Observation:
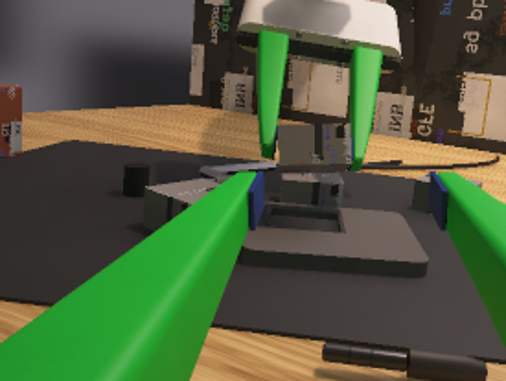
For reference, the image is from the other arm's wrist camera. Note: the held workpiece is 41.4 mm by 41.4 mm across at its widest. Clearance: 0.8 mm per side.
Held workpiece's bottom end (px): (313, 169)
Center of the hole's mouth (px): (305, 217)
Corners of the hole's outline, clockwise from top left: (272, 205), (337, 210), (342, 232), (267, 226)
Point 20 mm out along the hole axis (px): (308, 186)
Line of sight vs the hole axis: 73°
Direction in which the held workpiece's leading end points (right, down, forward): [0.04, 0.99, -0.15]
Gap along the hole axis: 31 mm
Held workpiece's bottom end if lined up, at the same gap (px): (309, 168)
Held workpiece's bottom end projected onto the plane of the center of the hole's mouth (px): (308, 218)
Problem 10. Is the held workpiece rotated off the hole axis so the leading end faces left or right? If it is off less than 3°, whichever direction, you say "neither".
Right
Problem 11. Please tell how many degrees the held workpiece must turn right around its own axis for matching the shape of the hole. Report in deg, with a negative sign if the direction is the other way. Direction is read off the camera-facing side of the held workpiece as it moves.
-2
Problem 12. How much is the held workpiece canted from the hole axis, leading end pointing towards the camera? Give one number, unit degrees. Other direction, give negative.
+19
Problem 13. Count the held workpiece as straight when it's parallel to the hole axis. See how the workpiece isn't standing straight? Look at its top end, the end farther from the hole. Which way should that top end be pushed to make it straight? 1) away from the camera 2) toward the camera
2
